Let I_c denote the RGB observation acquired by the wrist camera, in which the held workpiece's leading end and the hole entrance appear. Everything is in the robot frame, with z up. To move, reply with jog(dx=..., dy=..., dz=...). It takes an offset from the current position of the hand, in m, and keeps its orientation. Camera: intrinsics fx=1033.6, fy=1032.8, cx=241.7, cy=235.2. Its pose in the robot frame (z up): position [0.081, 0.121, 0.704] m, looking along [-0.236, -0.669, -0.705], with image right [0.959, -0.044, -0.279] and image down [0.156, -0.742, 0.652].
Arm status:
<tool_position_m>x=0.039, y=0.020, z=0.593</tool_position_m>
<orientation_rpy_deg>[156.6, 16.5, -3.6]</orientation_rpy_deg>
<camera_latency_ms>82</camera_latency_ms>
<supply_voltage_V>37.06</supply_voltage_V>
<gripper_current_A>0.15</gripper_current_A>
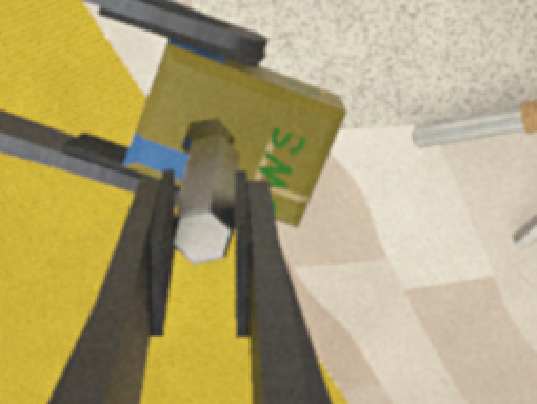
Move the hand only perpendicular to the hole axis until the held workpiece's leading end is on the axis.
jog(dx=-0.001, dy=-0.001, dz=0.001)
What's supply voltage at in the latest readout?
37.06 V
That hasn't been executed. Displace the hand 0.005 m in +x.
jog(dx=0.005, dy=0.000, dz=0.000)
